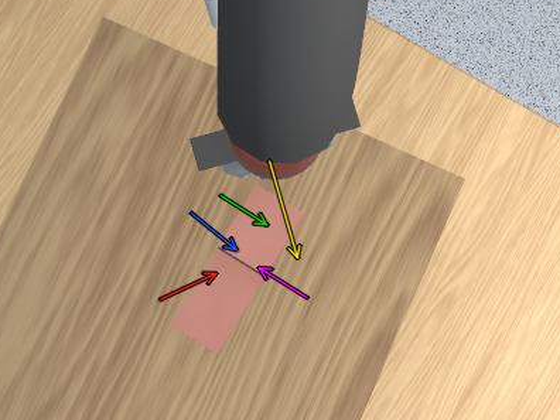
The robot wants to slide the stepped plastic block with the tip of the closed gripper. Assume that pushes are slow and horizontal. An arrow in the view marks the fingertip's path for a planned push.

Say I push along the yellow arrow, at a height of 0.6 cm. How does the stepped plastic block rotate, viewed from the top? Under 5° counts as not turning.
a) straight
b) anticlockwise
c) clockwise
c
